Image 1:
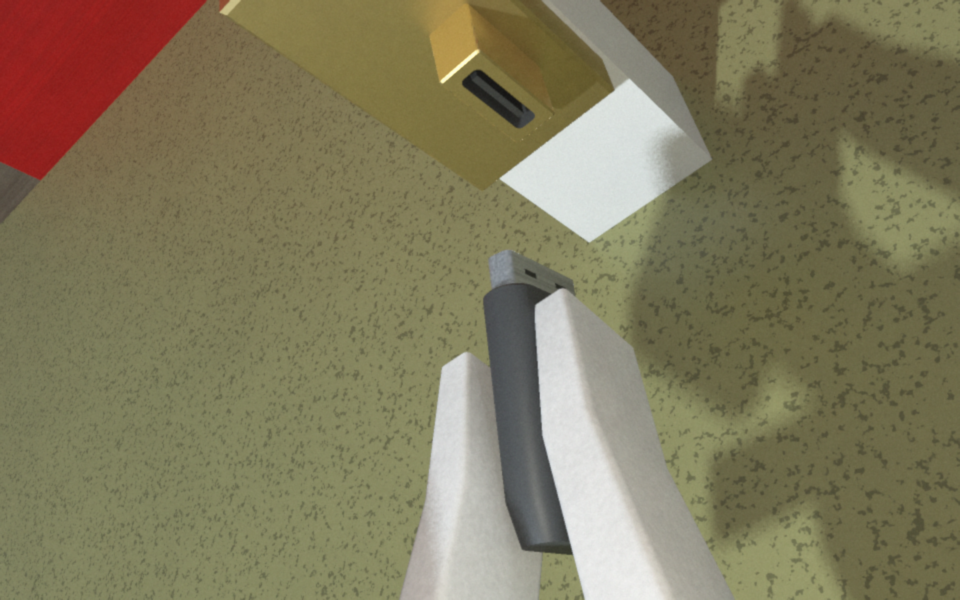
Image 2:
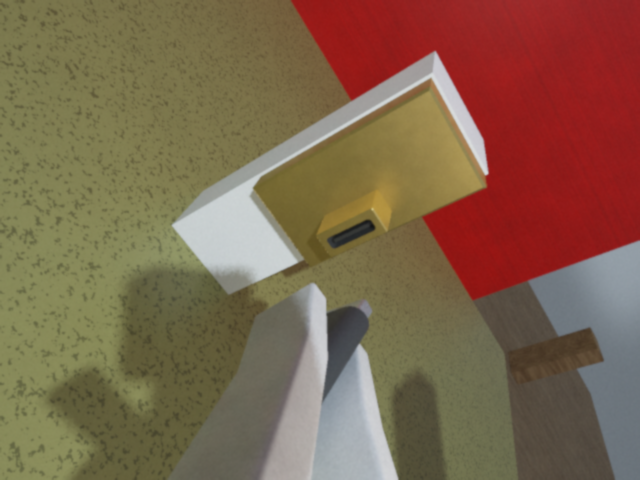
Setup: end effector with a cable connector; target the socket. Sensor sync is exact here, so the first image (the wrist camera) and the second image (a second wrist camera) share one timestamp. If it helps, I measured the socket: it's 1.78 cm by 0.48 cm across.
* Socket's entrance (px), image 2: (350, 234)
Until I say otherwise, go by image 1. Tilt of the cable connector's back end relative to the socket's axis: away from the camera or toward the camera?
Away
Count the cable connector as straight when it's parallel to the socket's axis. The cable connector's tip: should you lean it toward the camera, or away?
away
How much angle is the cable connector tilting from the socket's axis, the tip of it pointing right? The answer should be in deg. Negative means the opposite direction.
6
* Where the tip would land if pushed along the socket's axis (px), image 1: (482, 82)
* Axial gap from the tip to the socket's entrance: 45.6 mm
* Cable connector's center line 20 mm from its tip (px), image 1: (549, 391)
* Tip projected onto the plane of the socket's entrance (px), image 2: (365, 228)
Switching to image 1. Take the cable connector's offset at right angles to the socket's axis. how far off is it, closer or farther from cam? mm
closer, 5.1 mm
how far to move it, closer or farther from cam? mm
farther, 5.1 mm
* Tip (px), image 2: (342, 314)
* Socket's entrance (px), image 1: (499, 100)
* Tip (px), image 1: (531, 269)
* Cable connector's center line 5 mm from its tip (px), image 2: (334, 323)
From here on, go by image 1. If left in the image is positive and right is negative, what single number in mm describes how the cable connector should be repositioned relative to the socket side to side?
-2.3 mm
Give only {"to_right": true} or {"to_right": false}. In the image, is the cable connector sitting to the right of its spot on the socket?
{"to_right": false}
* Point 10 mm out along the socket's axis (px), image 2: (345, 249)
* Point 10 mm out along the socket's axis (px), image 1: (509, 135)
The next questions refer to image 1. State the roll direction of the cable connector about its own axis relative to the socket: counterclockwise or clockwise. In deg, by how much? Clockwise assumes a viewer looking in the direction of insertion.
0°
